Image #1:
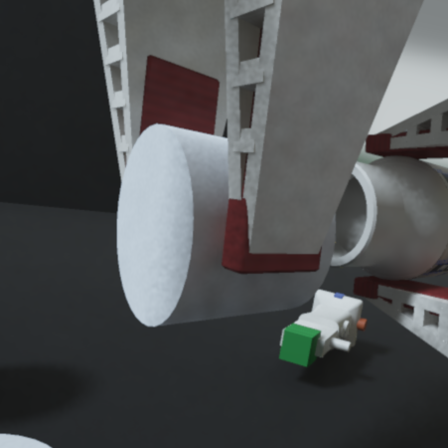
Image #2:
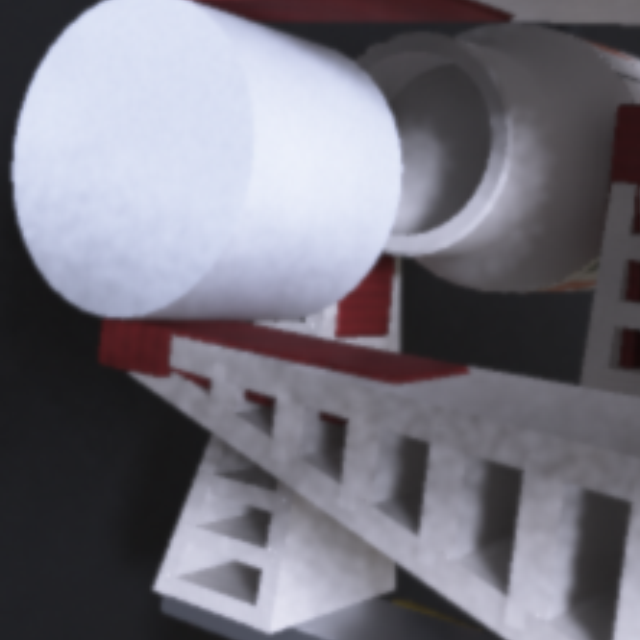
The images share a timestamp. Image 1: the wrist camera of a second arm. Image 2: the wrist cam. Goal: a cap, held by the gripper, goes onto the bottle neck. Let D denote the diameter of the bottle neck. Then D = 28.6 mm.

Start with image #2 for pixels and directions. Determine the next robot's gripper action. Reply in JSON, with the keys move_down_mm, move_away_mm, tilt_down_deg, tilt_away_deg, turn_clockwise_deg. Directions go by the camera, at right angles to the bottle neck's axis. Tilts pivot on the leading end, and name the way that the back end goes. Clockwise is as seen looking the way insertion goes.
{"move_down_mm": -6.5, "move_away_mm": -4.2, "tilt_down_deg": 3, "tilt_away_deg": 0, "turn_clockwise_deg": 0}
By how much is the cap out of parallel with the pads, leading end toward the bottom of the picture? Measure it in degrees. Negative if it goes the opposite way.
3
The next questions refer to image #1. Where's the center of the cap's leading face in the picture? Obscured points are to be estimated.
(284, 230)
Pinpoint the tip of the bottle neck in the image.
(333, 213)
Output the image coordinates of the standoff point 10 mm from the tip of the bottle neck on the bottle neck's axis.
(303, 210)
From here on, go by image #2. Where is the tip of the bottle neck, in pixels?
(405, 143)
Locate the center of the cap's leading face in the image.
(278, 182)
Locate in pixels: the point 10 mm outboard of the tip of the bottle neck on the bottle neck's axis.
(363, 137)
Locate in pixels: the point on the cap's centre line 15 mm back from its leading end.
(197, 167)
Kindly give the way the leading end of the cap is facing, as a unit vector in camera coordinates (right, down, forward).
[0.67, 0.05, 0.74]
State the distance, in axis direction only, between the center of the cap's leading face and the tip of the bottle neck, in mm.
20.3 mm
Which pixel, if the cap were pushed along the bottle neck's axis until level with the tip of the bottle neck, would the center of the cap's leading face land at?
(370, 190)
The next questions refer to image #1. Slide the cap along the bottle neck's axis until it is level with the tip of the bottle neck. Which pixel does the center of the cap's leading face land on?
(348, 233)
